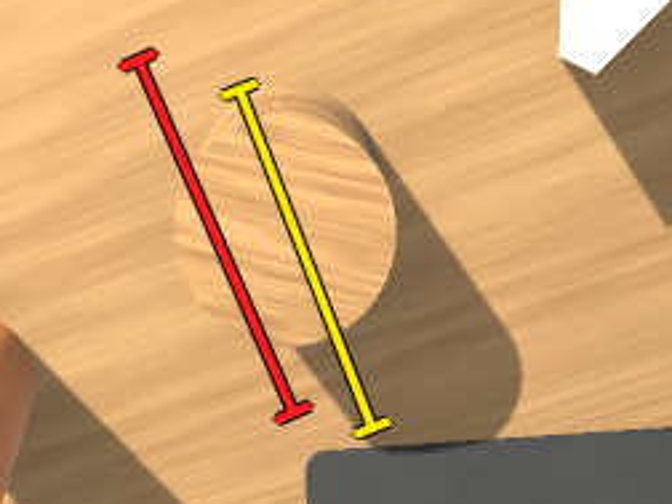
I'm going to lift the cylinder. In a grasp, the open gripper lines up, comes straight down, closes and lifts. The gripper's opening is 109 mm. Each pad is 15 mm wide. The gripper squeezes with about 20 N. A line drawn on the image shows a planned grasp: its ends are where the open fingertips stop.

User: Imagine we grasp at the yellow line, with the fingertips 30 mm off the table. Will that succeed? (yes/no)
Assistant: yes
